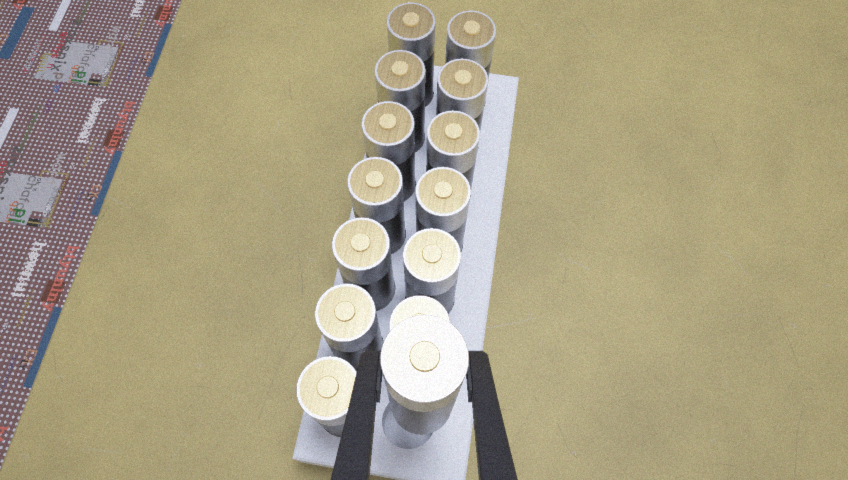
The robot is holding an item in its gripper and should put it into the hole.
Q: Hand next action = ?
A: Shift the item 5.0 mm left and 0.5 mm down in the image. Then guide it straight in.
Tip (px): (421, 402)
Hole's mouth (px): (408, 420)
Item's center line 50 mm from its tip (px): (423, 373)
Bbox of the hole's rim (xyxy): [382, 393, 435, 448]
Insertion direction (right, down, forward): [-0.01, 0.40, 0.92]
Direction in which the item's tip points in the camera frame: [-0.01, 0.40, 0.92]
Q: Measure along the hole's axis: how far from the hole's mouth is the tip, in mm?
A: Can't tell exactly from nearly end-on: probably 40 to 68 mm. A look from the side would settle it.
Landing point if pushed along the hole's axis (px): (421, 419)
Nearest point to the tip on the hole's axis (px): (406, 404)
